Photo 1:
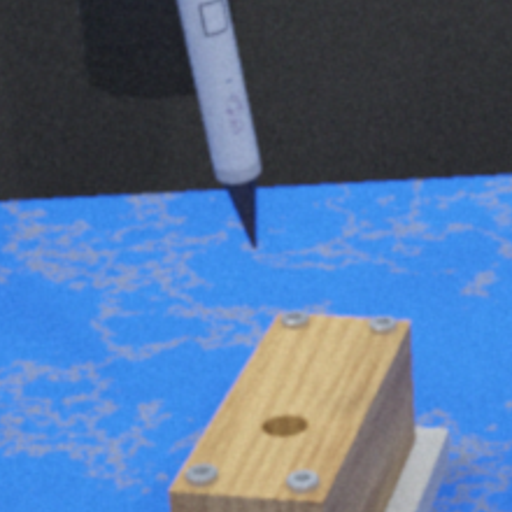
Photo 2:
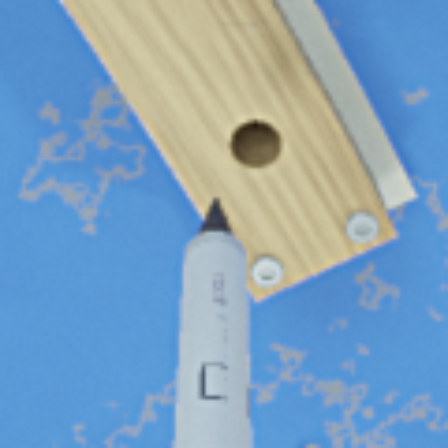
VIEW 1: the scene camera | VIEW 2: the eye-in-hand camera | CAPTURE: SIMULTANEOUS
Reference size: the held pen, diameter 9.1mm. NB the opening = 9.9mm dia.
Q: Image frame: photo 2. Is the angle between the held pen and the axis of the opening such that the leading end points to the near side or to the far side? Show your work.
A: Leading end at (216, 199)
50 mm back along its center line: (213, 390)
If it were straight, that would be at (215, 339)
The difference has a component of 53.3 px to the far side
At about 7.11 px/mm, that's 53.3 / 7.11 = 7.5 mm
Its tail end leans asin(7.5 / 50) = 9° that way, so its leading end points to the near side
So: Near side
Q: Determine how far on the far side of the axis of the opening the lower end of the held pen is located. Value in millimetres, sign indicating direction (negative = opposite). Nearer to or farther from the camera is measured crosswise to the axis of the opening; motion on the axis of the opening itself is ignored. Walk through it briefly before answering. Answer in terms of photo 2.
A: Photo 2: leading end at (216, 199), opening at (256, 144)
Photo 1: leading end at (254, 248), opening at (285, 425)
Let g be the gap along the axis, d the offset away from photo 2's camera, and s the offset to the right in photo 2
s ≈ -7.4 mm
In photo 2 it looks 8.3 mm out along the axis: 0.29 g + 0.95 d + 0.06 s = 8.3
In photo 1 it looks 37.3 mm out along the axis: 0.88 g - 0.35 d - 0.33 s = 37.3
Solving: g = 38.6 mm, d = -2.6 mm
So: -2.6
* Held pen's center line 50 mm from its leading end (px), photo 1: (208, 29)
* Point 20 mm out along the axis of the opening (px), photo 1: (279, 341)
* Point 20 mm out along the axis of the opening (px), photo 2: (259, 177)
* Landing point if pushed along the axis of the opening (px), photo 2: (216, 133)
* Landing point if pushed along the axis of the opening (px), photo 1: (267, 411)
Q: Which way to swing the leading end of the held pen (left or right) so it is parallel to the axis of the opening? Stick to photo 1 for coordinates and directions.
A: Left
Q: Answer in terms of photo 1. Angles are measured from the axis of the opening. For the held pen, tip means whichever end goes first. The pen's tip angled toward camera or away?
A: away
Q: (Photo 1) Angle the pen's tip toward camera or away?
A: toward
